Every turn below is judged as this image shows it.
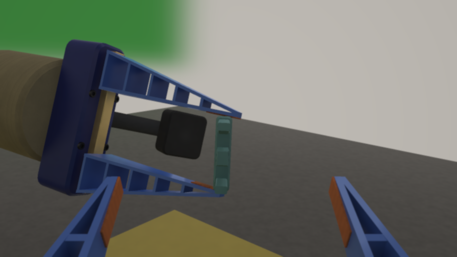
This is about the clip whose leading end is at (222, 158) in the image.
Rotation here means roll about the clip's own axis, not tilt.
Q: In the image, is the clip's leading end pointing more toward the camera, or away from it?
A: toward
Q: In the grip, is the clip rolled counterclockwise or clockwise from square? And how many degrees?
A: counterclockwise, 10°
